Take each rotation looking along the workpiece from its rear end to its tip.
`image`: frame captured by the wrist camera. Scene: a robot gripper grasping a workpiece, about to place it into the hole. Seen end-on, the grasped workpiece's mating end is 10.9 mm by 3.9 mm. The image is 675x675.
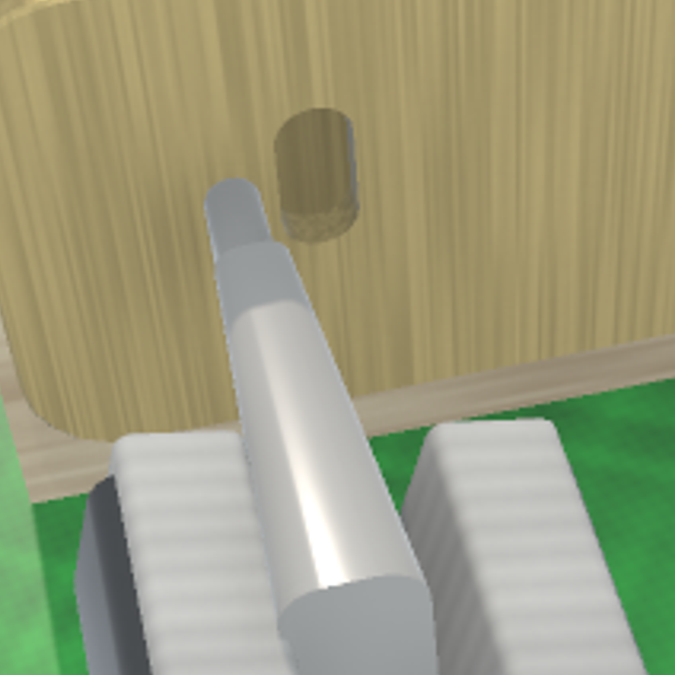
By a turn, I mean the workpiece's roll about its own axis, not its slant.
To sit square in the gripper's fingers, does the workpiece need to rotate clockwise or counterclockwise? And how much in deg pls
Clockwise, 16°
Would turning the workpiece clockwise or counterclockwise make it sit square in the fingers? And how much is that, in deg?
Clockwise, 16°
